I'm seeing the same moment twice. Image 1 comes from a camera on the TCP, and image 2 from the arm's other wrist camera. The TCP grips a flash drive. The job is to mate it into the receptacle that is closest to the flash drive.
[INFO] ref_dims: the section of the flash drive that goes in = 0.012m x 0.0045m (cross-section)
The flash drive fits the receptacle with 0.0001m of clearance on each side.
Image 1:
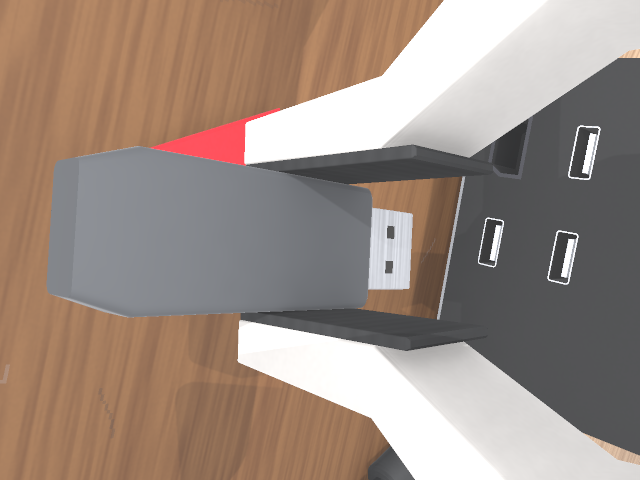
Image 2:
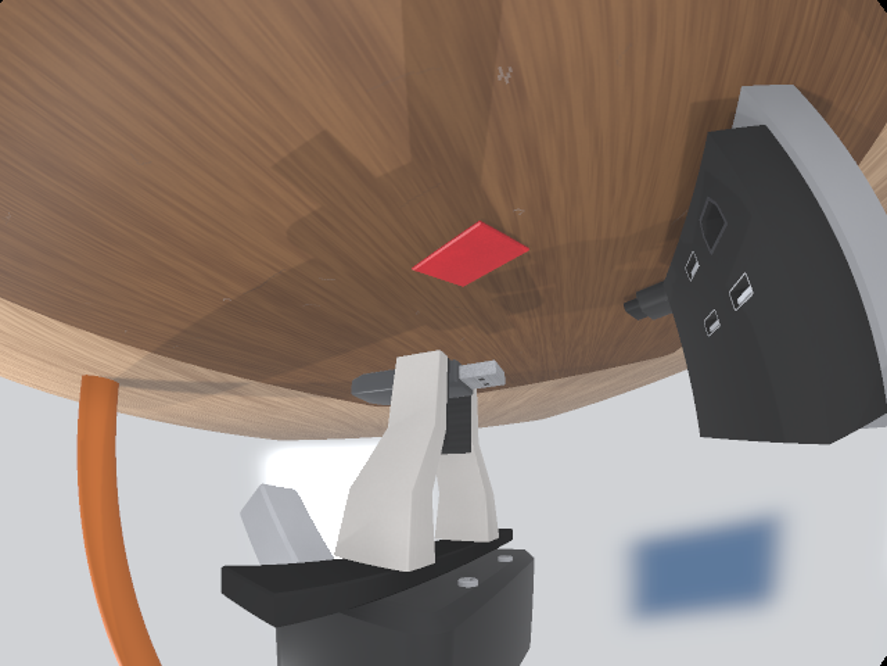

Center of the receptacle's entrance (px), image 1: [562, 257]
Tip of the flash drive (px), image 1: [400, 250]
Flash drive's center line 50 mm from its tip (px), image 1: [101, 229]
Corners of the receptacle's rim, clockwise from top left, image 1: [558, 231], [577, 234], [567, 283], [548, 279]
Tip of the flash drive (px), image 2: [500, 372]
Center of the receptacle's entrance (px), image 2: [711, 323]
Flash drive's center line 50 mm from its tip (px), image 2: [370, 390]
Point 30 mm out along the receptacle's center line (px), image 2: [625, 345]
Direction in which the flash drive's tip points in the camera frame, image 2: [0.91, -0.18, -0.37]
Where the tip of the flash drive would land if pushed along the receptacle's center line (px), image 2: [712, 322]
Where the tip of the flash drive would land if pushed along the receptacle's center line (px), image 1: [563, 252]
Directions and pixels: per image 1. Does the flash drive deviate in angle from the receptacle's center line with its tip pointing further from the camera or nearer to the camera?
Nearer
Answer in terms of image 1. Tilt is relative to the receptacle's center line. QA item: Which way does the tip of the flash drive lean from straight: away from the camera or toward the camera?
The tip leans 2° toward the camera.
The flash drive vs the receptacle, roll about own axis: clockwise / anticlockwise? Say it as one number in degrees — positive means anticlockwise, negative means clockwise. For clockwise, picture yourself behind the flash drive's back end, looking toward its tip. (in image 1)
10
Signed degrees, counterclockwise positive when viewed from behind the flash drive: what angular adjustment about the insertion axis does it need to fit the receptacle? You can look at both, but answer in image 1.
-10
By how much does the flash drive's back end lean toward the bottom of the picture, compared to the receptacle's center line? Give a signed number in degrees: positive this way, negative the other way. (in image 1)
-2
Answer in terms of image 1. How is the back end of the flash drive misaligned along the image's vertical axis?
Tilted up
